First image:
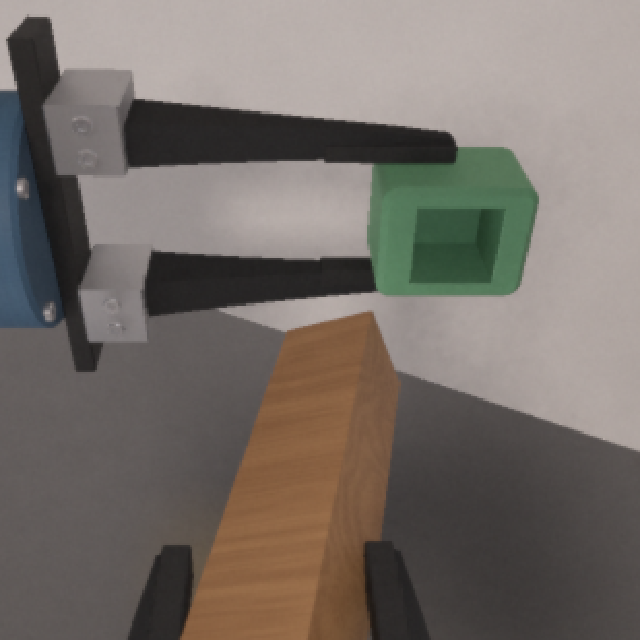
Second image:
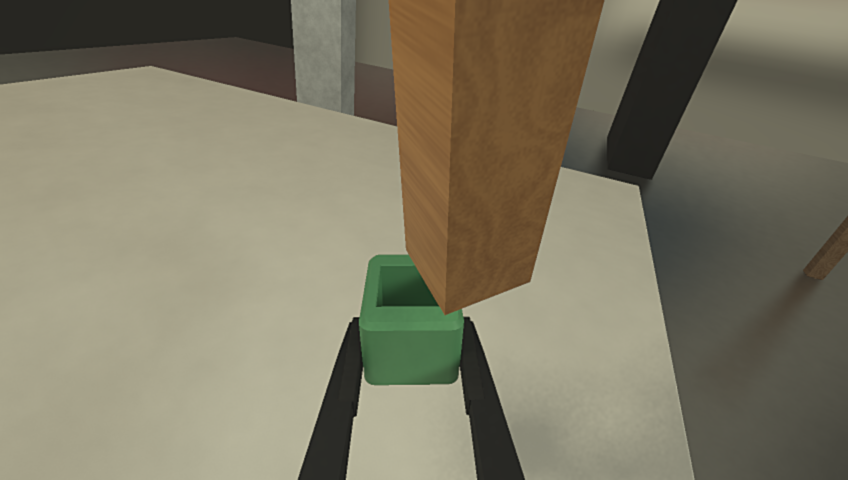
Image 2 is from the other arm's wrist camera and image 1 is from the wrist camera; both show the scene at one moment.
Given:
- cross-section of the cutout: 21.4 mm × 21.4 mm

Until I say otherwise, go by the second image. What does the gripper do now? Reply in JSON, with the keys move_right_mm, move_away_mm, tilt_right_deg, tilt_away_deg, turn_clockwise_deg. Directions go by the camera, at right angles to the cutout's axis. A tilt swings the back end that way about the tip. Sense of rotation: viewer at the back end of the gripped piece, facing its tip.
{"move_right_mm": -14.2, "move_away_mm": 28.8, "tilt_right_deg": 1, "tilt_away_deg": 12, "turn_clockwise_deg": 23}
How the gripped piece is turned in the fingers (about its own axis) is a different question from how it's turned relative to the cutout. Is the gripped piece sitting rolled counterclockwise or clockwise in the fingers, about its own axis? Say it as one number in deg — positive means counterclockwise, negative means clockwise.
+22
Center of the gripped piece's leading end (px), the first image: x=344, y=357
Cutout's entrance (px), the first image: x=456, y=247
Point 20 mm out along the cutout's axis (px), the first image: x=472, y=291
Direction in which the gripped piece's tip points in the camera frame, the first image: [0.16, -0.58, 0.80]
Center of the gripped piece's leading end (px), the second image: x=465, y=265
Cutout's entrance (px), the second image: x=411, y=283
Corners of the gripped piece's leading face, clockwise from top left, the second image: x=405, y=249, x=481, y=225, x=530, y=282, x=444, y=315
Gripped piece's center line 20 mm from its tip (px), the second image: x=471, y=193
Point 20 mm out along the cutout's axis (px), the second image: x=411, y=231
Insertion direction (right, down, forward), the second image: [-0.02, 0.85, 0.53]
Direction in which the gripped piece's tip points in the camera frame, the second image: [0.02, 0.72, 0.69]
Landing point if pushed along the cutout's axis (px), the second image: x=457, y=353
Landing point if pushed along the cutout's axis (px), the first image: x=336, y=289
